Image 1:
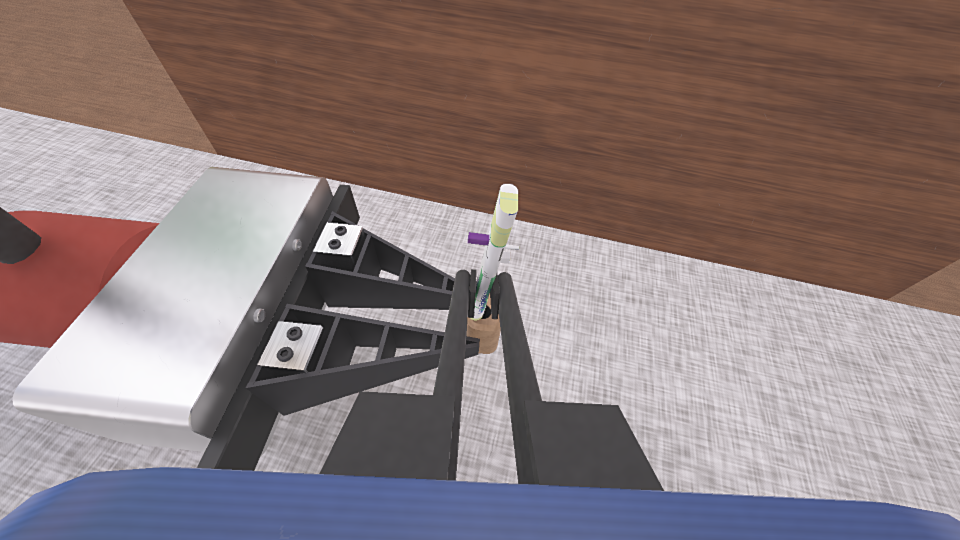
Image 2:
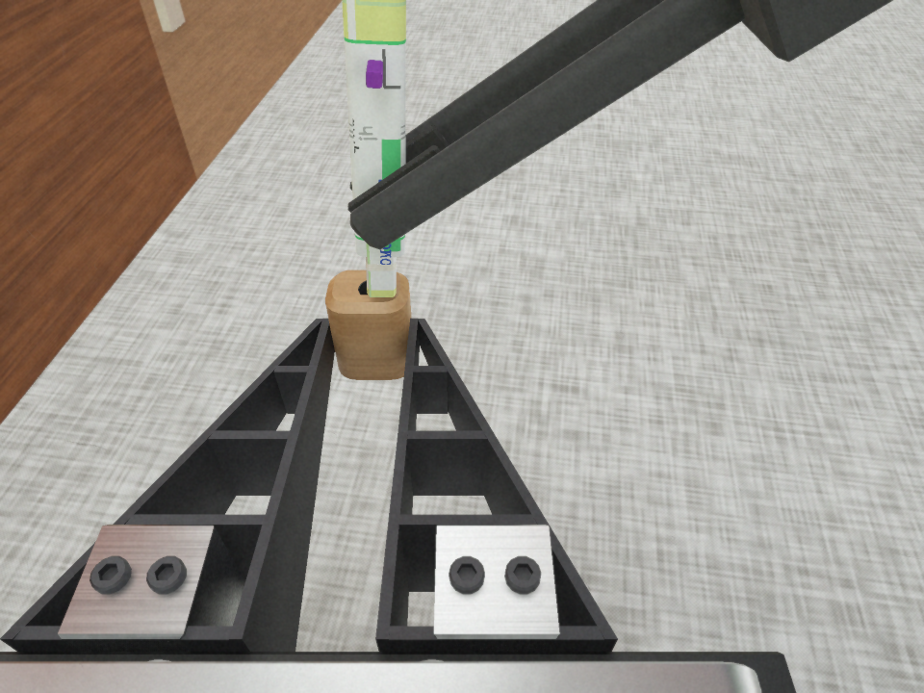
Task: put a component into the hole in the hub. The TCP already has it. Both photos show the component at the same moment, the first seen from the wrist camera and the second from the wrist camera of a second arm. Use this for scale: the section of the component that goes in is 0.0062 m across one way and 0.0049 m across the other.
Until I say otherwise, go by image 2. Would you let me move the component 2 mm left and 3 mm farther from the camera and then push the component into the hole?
Not yet. Swing the component's tail end 4° left and 5° closer to the camera, pivoting on its tip. Roll it 4° clockwise, as seen from its tail end. Then make that move, and guide it straight in.
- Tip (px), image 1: [474, 313]
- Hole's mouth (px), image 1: [482, 311]
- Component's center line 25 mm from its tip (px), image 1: [484, 280]
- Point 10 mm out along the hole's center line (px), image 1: [484, 298]
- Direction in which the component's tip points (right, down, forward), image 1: [-0.14, 0.54, 0.83]
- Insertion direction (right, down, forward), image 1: [-0.05, 0.60, 0.80]
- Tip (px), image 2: [381, 292]
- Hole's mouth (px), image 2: [373, 288]
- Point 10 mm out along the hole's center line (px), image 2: [369, 251]
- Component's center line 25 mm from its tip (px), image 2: [378, 183]
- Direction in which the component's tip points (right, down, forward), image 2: [-0.06, 0.76, 0.65]
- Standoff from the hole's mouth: 1 mm
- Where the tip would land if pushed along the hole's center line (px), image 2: [382, 297]
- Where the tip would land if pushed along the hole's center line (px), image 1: [474, 315]
